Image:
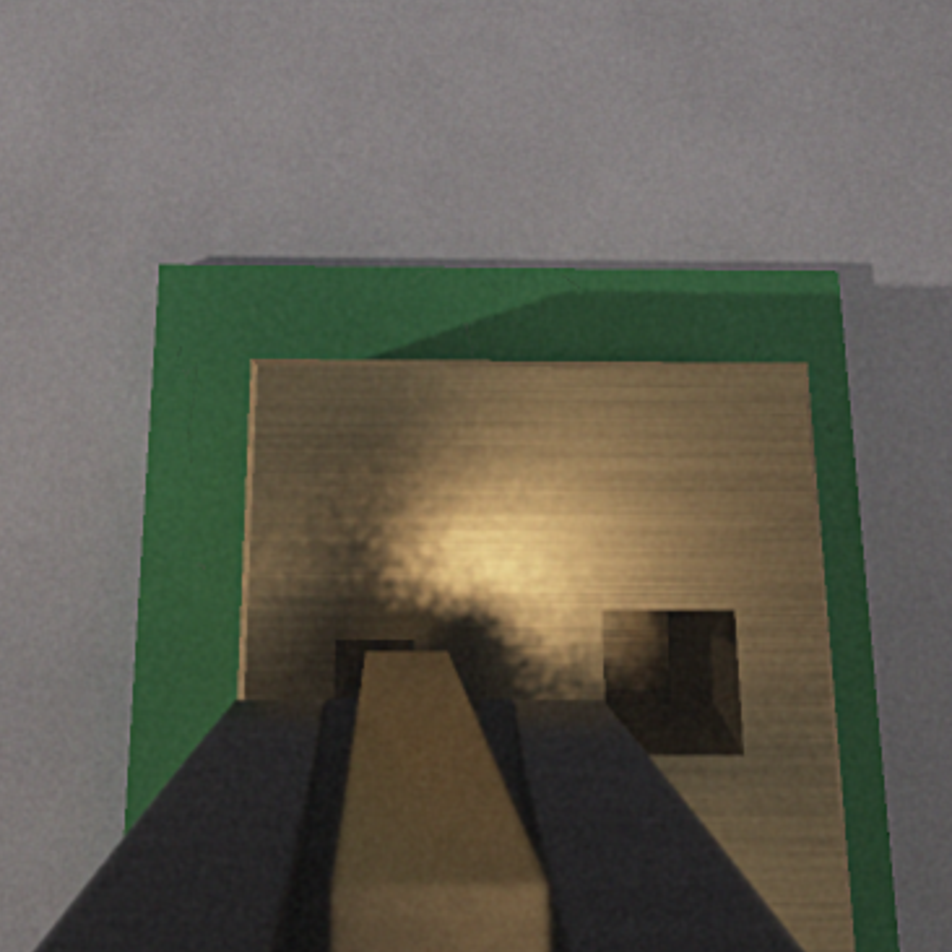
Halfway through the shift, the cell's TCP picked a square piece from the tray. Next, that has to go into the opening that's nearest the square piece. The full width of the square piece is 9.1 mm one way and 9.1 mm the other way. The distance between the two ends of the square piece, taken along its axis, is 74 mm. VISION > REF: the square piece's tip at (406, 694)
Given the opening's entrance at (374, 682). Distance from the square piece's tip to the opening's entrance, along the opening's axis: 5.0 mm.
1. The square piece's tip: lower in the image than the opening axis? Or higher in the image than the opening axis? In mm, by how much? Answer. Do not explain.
lower, 1 mm
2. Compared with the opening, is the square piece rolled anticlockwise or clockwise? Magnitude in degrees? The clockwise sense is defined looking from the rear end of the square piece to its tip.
0.0°
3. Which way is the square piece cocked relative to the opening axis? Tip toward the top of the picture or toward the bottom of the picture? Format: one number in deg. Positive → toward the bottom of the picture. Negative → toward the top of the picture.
-0.1
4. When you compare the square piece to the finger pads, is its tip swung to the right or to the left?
left
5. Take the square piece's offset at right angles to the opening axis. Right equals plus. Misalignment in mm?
4 mm
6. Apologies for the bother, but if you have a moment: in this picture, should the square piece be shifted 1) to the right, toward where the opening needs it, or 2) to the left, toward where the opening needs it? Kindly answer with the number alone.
2
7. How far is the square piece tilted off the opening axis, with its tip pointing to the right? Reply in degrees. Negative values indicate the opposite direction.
-0.1
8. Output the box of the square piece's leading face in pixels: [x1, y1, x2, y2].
[364, 651, 447, 739]
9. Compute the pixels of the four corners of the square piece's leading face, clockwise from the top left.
(365, 651), (447, 651), (447, 739), (364, 739)
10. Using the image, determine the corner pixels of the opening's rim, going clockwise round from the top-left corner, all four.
(335, 639), (415, 639), (415, 725), (333, 725)
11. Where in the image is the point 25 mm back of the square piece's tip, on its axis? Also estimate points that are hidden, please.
(411, 745)
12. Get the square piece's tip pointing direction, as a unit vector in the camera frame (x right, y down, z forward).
[-0.03, 0.23, 0.97]
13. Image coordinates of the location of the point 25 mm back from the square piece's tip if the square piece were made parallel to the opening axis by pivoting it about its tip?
(411, 744)
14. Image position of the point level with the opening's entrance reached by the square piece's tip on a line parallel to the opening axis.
(405, 687)
